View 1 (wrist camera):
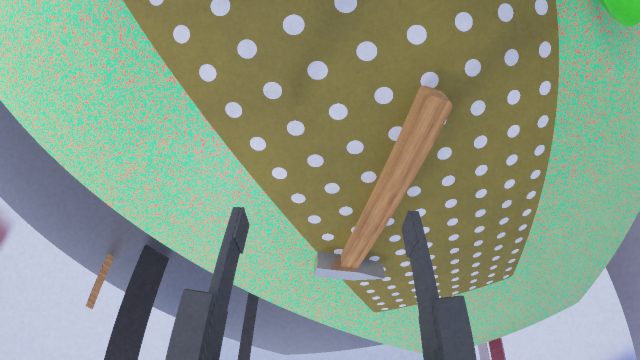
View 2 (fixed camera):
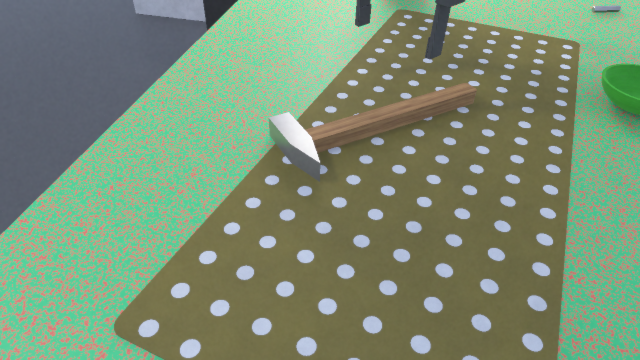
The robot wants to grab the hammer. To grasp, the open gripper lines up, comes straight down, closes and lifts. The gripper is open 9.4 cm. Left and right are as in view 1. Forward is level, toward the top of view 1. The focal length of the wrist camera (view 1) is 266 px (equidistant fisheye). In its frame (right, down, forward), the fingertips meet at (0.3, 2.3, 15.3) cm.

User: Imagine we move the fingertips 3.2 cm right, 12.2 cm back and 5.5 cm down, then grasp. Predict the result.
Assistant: It's held firmly, and lifts cleanly.

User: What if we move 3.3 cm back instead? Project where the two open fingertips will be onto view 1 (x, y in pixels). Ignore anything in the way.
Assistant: (256, 245) and (393, 248)

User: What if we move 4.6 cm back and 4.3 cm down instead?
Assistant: (269, 210) and (382, 213)
